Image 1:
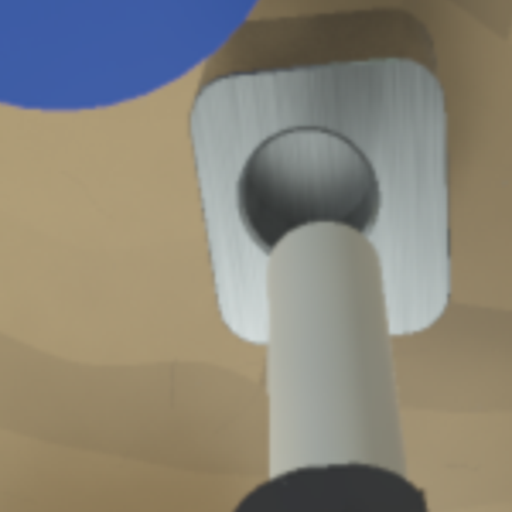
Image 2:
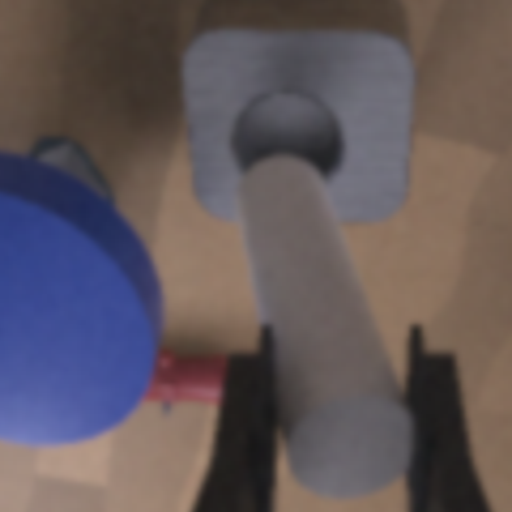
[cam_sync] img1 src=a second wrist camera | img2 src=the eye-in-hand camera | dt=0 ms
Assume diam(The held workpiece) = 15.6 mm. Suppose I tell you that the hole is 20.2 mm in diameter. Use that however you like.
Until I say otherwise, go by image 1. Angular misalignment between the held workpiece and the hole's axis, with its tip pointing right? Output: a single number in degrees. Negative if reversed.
-3.5

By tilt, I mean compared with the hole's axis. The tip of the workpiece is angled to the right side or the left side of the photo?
It is angled to the left side.

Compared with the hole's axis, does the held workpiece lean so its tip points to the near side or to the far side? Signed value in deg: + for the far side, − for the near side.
-9.5

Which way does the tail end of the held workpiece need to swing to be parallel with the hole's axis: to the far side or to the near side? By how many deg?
Near side, 9.5°
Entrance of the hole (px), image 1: (308, 200)
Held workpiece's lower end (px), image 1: (324, 273)
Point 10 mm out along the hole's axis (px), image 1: (306, 225)
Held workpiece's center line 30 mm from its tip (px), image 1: (334, 418)
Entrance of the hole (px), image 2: (287, 146)
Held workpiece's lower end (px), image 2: (281, 199)
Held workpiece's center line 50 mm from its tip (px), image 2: (329, 366)
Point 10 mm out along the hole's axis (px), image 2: (285, 169)
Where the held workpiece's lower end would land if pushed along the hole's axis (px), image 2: (287, 132)
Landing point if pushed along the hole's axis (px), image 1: (326, 199)

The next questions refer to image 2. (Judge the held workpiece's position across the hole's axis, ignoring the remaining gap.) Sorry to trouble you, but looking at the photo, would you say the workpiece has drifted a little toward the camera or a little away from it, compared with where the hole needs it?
toward

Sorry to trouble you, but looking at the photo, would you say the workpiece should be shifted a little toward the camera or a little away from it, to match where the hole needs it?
away
